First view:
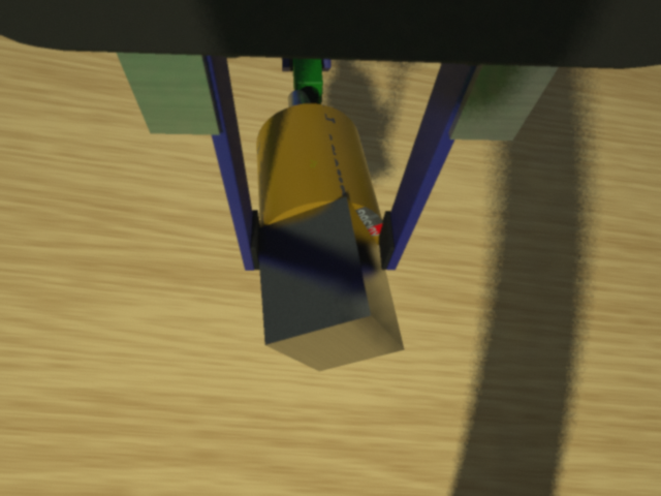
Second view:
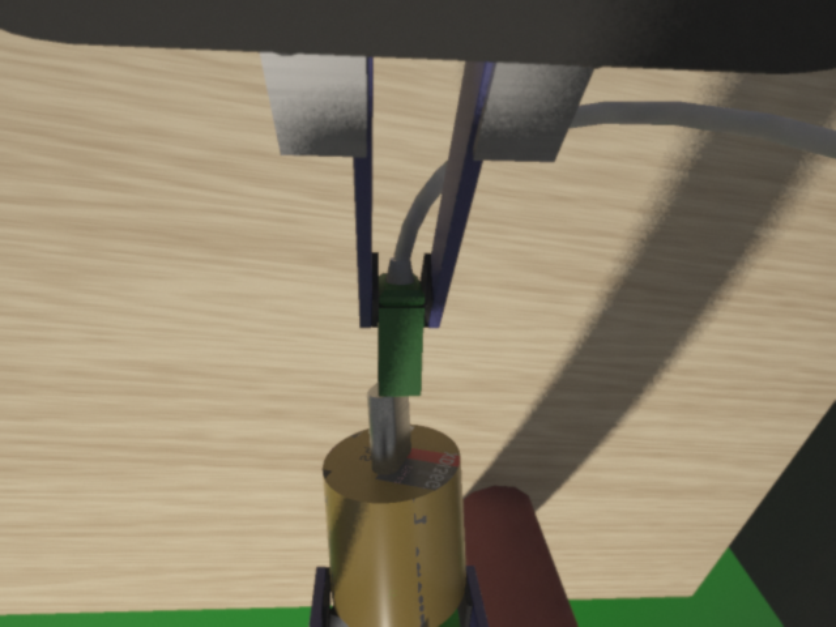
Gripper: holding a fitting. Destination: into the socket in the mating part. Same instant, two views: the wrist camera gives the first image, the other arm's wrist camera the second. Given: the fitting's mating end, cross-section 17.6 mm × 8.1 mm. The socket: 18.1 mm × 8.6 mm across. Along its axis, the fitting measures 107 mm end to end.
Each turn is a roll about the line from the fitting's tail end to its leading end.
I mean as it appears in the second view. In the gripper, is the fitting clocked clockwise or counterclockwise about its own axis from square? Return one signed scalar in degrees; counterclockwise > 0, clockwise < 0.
-25
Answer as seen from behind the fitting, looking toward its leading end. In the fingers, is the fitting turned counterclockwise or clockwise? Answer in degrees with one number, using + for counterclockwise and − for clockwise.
25
